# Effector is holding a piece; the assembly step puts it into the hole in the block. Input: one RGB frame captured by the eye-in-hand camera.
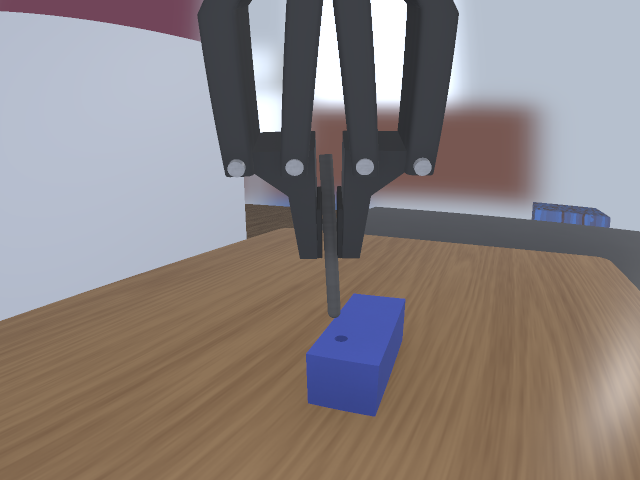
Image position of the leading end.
(334, 317)
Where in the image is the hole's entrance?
(341, 338)
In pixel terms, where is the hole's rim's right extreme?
(347, 338)
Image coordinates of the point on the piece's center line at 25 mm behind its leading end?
(330, 244)
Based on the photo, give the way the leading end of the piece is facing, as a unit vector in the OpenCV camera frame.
[0.06, 0.99, 0.12]
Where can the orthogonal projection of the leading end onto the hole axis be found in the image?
(341, 316)
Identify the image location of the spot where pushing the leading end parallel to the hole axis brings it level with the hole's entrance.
(334, 340)
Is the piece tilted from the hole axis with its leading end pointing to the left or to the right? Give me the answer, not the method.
Right
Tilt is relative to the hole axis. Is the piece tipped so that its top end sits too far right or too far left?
left
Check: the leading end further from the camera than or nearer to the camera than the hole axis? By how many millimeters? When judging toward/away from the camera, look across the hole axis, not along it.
1.3 mm nearer
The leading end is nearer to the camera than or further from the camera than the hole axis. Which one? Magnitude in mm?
1.3 mm nearer
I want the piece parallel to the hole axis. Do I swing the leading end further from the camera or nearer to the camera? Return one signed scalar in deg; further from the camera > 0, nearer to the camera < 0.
5
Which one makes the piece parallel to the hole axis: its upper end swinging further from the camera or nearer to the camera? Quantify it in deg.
5° nearer
